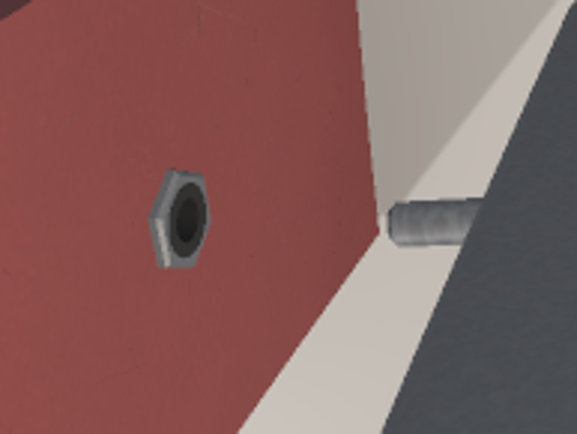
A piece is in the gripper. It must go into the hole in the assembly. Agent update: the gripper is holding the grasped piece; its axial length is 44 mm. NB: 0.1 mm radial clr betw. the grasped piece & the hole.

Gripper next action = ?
Swing the piece's back end 9° down in the image, pivoting on its tip. Shift the piece 2.2 mm down in the image and 0.8 mm toward the camera. Then guide it straight in.
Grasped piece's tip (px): [392, 224]
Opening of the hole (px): [187, 220]
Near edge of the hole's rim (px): [176, 219]
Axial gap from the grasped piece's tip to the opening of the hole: 20.2 mm
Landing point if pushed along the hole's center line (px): [194, 197]
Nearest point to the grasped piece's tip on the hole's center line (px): [386, 249]
